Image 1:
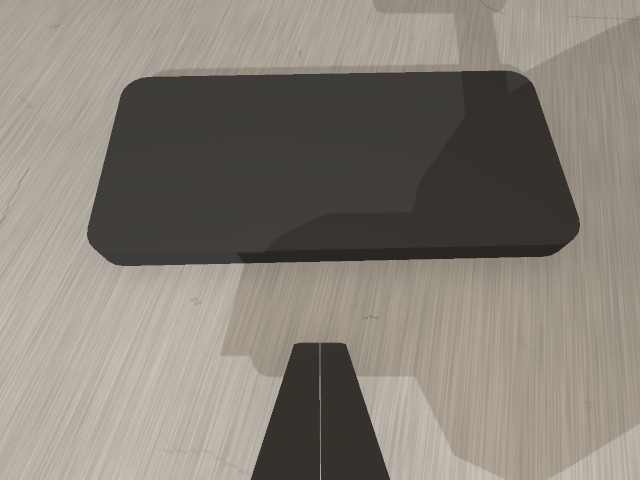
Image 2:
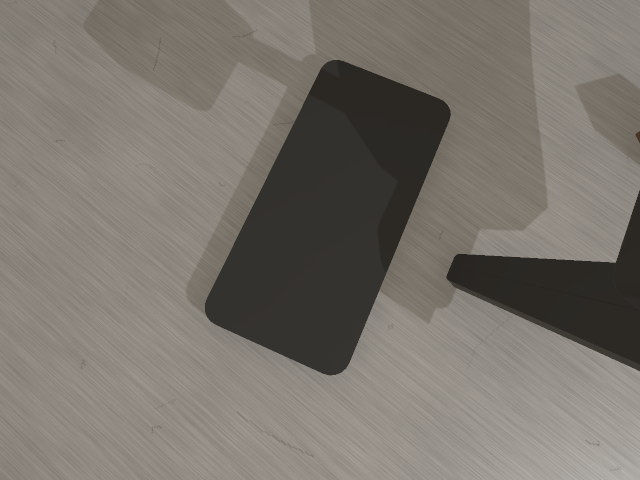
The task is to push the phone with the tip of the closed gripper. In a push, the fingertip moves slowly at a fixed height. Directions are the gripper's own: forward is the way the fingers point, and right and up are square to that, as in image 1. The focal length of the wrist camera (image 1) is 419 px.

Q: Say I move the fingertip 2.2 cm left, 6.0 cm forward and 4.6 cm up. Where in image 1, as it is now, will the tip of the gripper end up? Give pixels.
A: [258, 140]

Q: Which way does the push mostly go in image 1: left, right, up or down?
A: up

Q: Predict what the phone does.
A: It slides, and turns clockwise by about 30° (seen from above).

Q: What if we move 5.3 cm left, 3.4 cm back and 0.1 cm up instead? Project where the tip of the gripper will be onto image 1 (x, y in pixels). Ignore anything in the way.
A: [61, 462]

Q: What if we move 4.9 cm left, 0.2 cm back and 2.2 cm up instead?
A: [126, 291]
